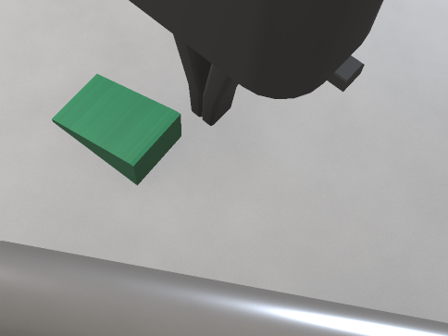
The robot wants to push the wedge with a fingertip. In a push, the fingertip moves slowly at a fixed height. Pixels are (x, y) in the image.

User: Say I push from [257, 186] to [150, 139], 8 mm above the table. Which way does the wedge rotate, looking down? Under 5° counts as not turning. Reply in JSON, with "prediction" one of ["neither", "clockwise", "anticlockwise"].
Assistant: {"prediction": "neither"}
